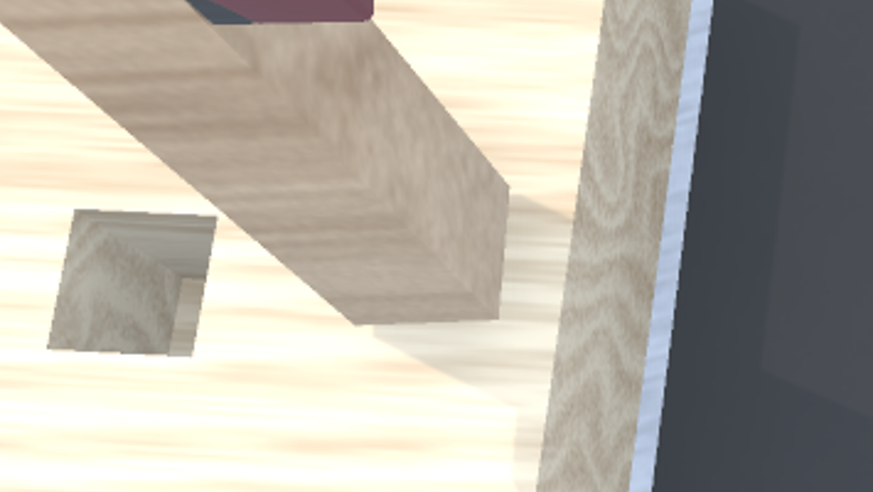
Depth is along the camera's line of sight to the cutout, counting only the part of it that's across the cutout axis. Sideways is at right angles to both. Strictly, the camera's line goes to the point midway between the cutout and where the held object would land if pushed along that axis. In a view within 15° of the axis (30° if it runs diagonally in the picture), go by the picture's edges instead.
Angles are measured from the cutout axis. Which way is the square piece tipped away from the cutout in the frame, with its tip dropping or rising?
dropping
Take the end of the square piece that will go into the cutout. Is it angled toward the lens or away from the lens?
Toward the lens
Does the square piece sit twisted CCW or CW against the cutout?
It sits twisted 5° CCW.
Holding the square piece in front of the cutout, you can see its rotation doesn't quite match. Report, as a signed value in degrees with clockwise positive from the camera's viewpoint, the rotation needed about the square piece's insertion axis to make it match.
+5 degrees
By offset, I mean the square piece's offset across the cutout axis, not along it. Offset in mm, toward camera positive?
17.1 mm
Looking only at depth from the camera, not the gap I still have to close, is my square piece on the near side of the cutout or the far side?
It's on the near side.
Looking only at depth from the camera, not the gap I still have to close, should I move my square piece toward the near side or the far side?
Toward the far side.
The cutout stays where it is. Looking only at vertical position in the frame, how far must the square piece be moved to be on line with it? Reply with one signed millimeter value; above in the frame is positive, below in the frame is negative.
-13.6 mm
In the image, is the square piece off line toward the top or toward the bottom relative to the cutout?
Toward the top
